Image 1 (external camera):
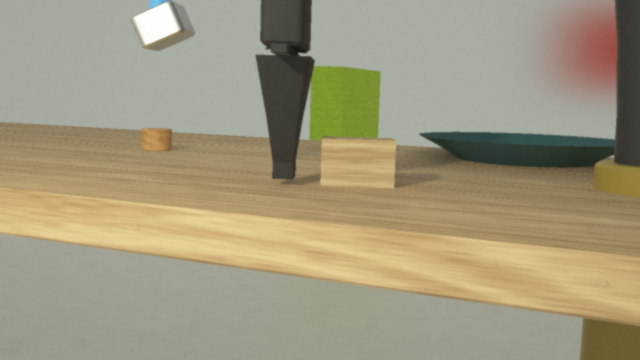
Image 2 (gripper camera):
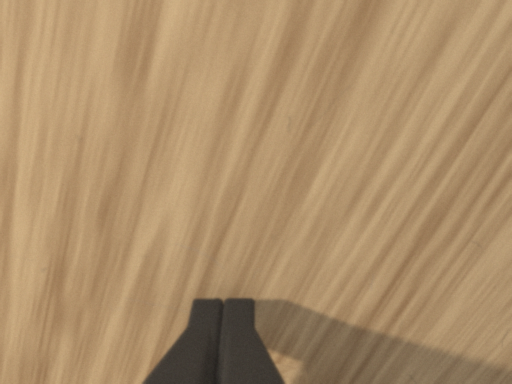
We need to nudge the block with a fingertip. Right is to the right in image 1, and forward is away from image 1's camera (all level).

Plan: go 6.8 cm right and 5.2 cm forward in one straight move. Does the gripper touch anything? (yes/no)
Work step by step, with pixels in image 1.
Path of the gripper's tip: (284, 177) to (373, 172)
Height above the table: 0.5 cm to 0.5 cm
After 2.2 cm, a finger hits the block at (323, 136).
Answer: yes
